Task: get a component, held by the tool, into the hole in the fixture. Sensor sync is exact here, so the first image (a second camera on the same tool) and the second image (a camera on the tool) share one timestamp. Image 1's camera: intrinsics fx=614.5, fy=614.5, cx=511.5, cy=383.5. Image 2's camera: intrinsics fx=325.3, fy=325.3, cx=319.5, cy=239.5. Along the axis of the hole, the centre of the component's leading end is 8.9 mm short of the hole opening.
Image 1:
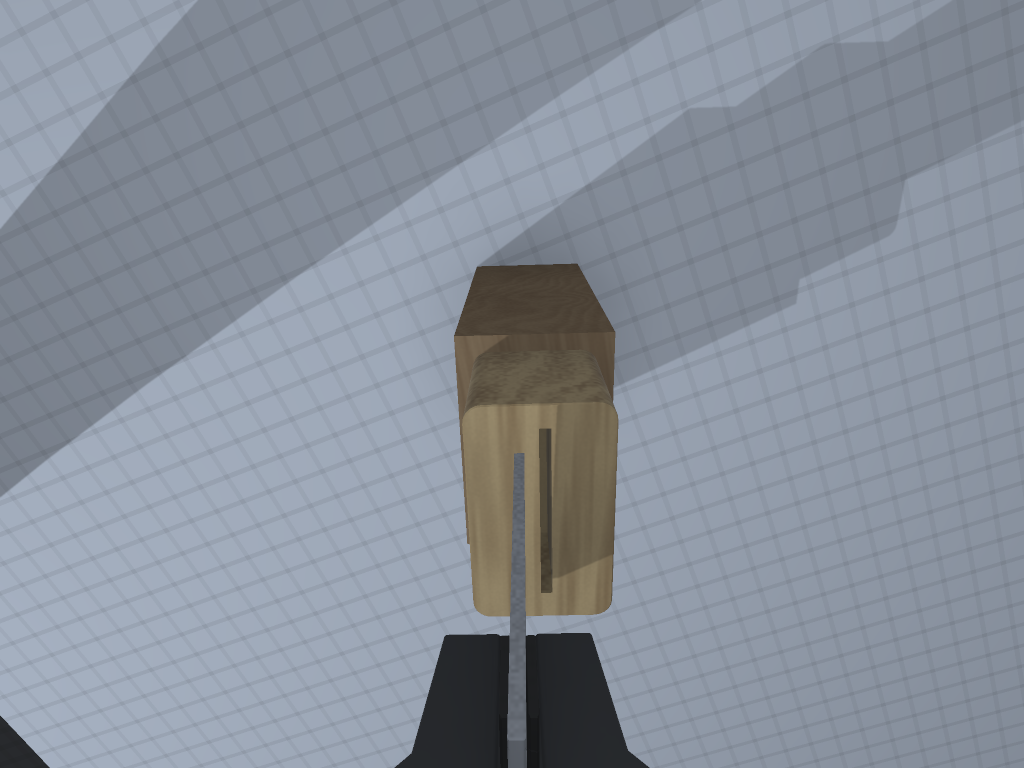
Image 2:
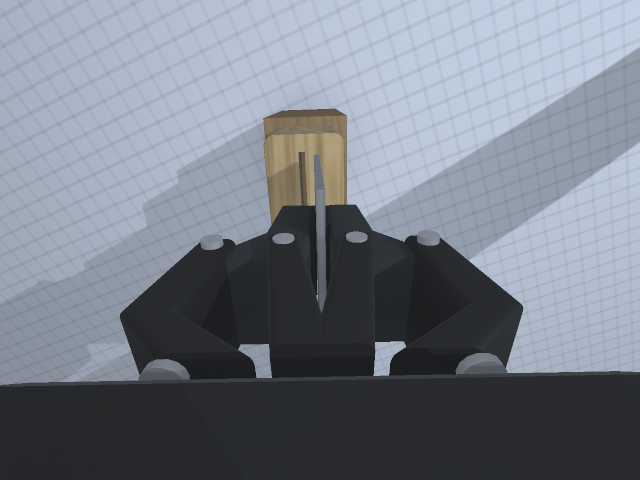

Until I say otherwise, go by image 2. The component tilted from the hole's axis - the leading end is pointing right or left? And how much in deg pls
0 deg

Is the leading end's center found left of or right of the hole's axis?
right

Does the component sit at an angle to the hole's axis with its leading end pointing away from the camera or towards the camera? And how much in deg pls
2 deg away

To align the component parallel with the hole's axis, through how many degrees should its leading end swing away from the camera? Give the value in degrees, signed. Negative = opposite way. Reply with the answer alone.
-2

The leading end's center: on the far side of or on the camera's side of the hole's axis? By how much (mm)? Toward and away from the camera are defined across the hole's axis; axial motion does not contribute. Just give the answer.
0.8 mm to the camera's side

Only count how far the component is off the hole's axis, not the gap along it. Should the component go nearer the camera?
No
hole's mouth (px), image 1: [546, 515]
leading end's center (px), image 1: [520, 540]
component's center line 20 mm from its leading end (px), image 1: [520, 608]
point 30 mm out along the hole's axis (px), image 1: [553, 607]
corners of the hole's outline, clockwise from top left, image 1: [538, 428], [551, 428], [552, 592], [541, 592]
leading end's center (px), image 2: [317, 206]
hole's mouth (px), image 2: [304, 201]
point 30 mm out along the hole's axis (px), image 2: [301, 225]
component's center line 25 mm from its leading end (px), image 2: [318, 225]
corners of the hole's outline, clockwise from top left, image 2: [298, 151], [304, 151], [309, 245], [303, 245]
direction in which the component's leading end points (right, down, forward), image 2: [-0.02, -0.37, 0.93]
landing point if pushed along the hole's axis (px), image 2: [317, 200]
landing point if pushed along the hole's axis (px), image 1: [520, 516]

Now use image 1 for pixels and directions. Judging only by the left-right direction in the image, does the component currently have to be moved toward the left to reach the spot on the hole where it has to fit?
No
